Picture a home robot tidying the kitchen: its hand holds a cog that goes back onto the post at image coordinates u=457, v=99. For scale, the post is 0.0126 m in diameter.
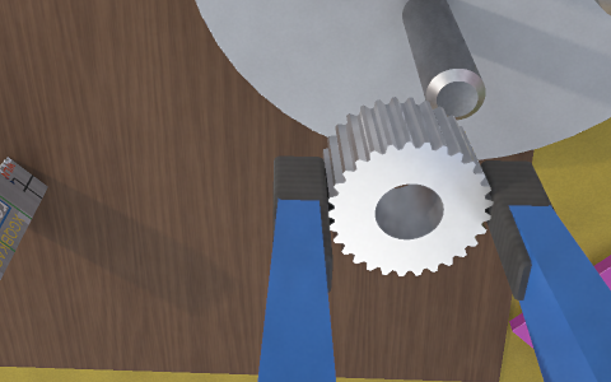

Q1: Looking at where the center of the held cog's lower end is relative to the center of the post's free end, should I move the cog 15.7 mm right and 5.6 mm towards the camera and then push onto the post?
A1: No. Tilt the cog's tail end 2.6° left, pivoting on its leading end. Then make that move, and push it straight on.
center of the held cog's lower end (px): [395, 162]
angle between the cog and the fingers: 2.4°
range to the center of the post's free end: 17.6 cm
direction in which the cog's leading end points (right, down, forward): [0.04, -0.46, 0.89]
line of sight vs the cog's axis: 33.3°
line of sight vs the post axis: 29.4°
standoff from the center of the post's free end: 9.8 mm
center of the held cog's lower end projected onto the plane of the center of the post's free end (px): [390, 139]
